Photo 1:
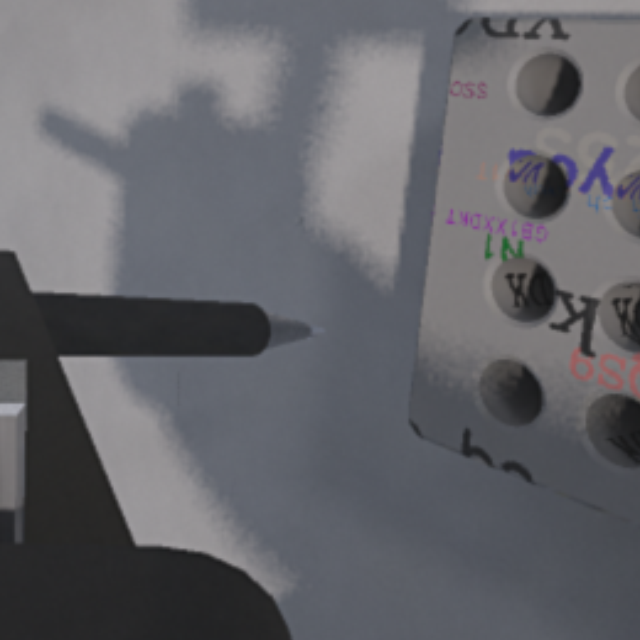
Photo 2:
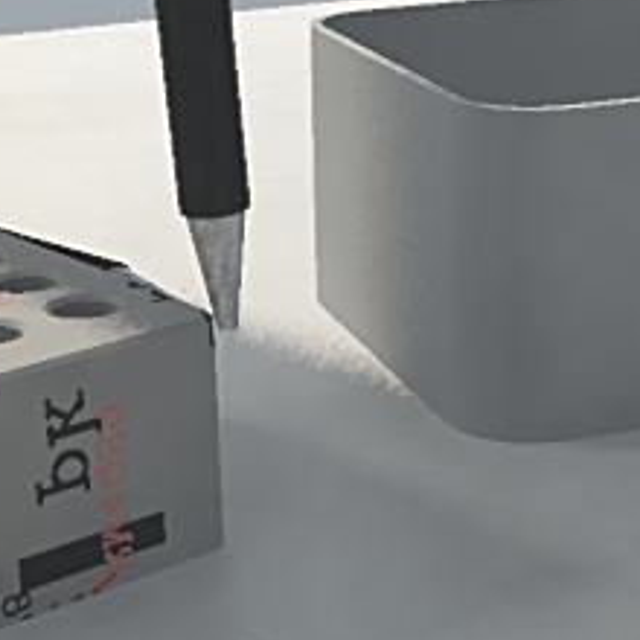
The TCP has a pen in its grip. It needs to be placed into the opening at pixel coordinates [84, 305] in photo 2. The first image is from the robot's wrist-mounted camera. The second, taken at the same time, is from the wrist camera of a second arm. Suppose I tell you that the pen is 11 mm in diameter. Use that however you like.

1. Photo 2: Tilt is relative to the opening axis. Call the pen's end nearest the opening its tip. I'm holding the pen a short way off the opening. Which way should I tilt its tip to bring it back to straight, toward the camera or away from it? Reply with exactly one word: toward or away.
toward

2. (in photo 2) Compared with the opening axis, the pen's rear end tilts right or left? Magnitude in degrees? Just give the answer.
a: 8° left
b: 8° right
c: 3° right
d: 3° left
d

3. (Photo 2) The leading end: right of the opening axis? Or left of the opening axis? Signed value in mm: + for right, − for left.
+23.6

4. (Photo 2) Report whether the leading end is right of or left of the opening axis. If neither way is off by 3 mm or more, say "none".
right

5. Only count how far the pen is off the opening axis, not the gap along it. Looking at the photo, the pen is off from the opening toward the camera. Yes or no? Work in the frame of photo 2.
Yes

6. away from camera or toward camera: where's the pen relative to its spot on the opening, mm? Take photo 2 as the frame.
toward camera, 35.0 mm
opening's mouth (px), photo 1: (507, 393)
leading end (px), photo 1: (323, 331)
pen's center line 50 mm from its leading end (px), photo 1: (168, 327)
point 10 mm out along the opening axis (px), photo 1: (480, 397)
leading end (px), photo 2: (231, 365)
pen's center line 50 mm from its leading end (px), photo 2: (197, 44)
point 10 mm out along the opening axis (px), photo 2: (80, 249)
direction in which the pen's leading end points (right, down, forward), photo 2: [0.10, 0.88, 0.46]
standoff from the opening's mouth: 0.2 mm
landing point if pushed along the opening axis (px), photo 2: (231, 366)
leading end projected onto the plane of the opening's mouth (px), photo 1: (323, 331)

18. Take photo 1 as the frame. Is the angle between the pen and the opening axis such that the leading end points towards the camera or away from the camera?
away

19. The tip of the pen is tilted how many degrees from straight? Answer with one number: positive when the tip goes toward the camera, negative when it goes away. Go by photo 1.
-2°
